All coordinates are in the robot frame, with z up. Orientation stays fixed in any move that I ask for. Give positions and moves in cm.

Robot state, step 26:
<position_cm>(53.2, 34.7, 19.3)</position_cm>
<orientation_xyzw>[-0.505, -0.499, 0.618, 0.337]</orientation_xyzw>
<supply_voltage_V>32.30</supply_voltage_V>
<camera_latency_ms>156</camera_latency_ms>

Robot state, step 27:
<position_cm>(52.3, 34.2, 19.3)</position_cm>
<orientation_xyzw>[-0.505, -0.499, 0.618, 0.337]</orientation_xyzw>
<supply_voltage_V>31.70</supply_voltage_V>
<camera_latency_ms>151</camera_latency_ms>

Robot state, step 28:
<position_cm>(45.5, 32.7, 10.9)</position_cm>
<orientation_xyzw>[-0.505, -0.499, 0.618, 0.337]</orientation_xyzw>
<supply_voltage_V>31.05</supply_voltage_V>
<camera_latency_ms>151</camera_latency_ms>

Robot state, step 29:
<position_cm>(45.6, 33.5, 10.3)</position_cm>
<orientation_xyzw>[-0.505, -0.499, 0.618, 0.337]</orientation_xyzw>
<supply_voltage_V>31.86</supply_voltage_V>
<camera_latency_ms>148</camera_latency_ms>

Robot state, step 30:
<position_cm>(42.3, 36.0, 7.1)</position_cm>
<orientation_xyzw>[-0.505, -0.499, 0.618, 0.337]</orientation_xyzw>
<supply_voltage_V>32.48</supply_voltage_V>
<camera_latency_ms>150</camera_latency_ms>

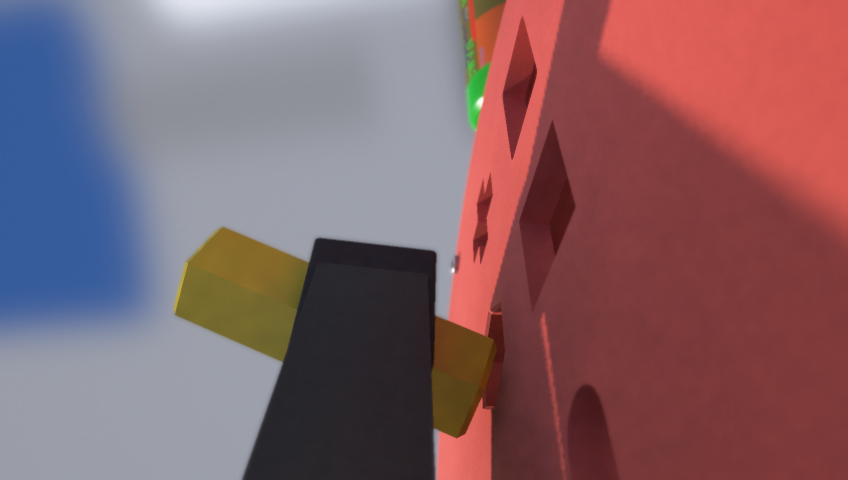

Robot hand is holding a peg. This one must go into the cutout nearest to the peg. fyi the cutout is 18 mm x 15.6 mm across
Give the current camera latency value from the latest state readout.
150 ms

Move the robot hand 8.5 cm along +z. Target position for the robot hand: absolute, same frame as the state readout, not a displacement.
(42.3, 36.0, 15.6)
